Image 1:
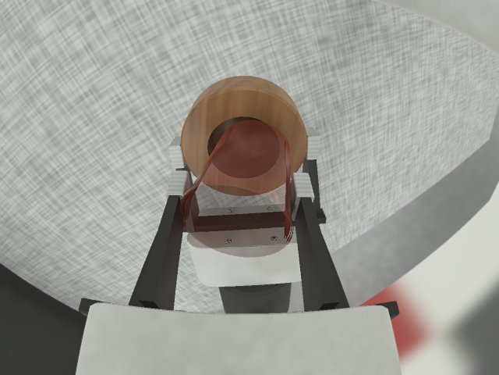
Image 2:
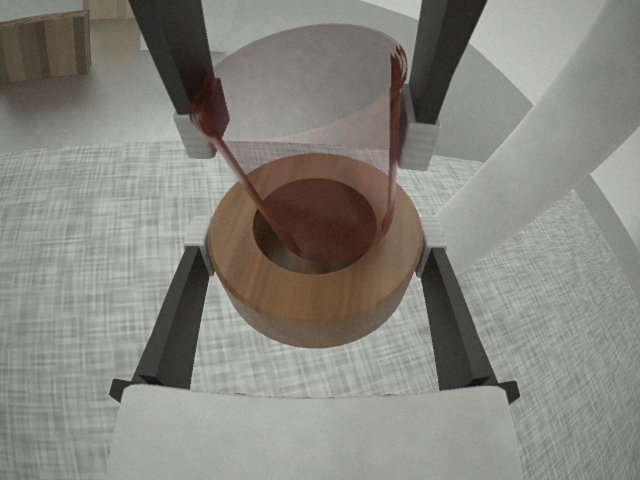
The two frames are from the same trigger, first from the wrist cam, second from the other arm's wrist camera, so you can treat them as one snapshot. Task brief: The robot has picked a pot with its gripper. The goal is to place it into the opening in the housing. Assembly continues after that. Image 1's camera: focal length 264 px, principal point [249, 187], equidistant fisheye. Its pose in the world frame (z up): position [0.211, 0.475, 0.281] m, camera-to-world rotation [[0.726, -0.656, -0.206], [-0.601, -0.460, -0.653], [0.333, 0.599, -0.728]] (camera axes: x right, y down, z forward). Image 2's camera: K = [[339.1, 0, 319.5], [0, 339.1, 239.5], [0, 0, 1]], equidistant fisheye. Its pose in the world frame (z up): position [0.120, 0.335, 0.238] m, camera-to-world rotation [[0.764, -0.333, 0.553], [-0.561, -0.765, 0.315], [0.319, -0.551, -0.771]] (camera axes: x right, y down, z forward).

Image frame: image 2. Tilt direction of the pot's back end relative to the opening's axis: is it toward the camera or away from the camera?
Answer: Toward

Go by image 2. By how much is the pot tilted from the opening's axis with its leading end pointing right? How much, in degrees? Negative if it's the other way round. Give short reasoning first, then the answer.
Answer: Leading end at [333, 209]
50 mm back along its center line: [299, 93]
If it were straight, that would be at [336, 82]
The difference has a component of 36.9 px left
At about 3.93 px/mm, that's 36.9 / 3.93 = 9.4 mm
Its back end leans asin(9.4 / 50) = 11° that way, so its leading end points right
Final answer: 11

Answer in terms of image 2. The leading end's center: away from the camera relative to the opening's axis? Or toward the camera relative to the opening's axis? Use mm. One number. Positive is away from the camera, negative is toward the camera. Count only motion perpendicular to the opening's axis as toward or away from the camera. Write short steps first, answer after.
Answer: Image 2: leading end at [333, 209], opening at [314, 220]
Image 1: leading end at [254, 150], opening at [243, 149]
Let g be the gap along the axis, d the offset away from image 2's camera, and s the offset to the right in image 2
s ≈ 6.9 mm
In image 2 it looks 3.9 mm out along the axis: 0.64 g + 0.77 d - 0.03 s = 3.9
In image 1 it looks 0.6 mm out along the axis: 0.52 g - 0.85 d - 0.07 s = 0.6
Solving: g = 4.6 mm, d = 1.5 mm
Final answer: 1.5
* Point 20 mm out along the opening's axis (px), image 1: [243, 168]
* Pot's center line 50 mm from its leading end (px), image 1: [237, 213]
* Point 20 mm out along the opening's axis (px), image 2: [313, 181]
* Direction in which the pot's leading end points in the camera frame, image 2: [0.20, 0.52, 0.83]
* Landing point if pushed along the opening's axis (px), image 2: [333, 217]
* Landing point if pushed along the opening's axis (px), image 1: [254, 147]
